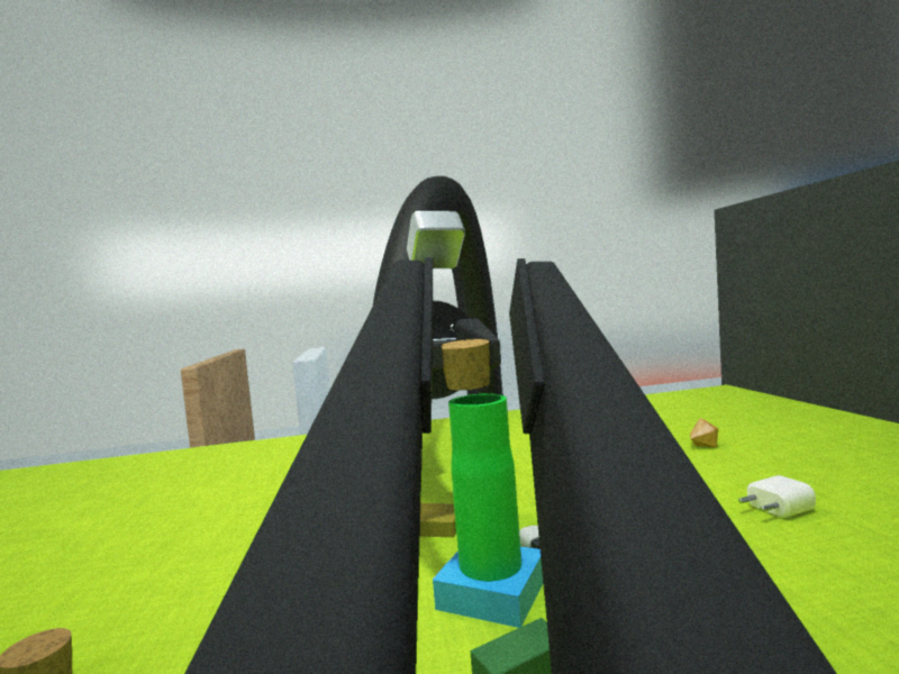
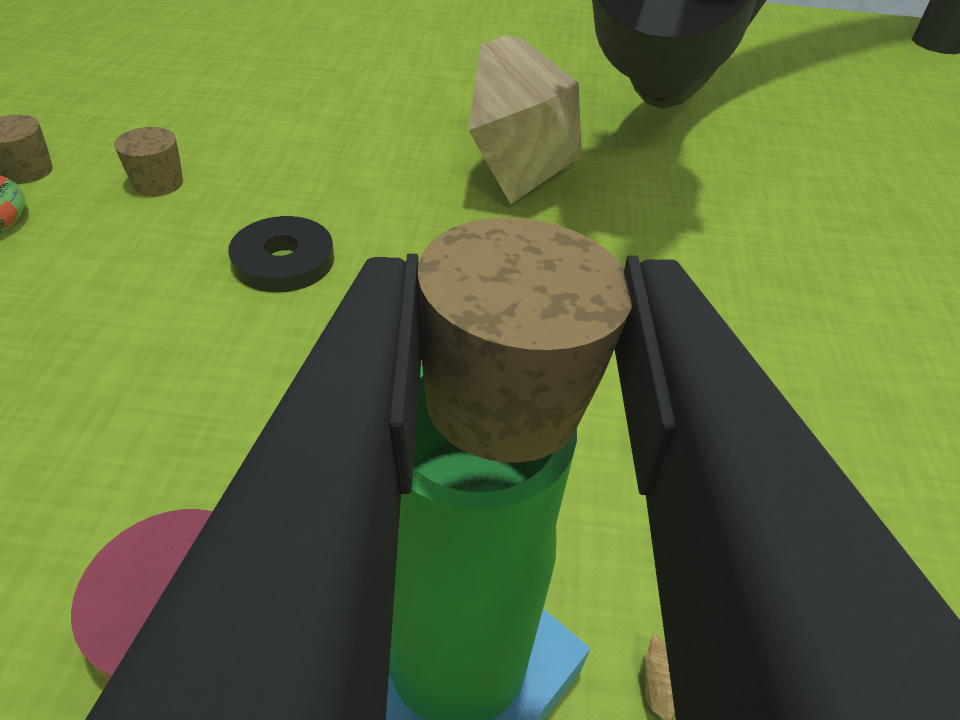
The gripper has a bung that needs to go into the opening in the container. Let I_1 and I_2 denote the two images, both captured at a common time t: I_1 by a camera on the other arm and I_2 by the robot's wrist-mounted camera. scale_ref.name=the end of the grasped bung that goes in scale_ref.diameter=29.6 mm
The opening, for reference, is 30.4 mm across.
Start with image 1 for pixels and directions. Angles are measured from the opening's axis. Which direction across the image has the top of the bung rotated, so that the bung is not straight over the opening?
Left

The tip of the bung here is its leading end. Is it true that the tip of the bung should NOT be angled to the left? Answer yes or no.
no

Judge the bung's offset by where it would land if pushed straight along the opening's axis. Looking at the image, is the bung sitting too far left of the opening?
Yes

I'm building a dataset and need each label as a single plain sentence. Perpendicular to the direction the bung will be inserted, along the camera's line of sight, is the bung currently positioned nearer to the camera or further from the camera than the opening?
It is positioned further from the camera.

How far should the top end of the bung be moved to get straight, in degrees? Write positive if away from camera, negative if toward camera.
+3°

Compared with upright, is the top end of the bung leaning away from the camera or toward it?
toward

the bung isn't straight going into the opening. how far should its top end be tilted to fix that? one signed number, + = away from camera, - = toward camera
+3°
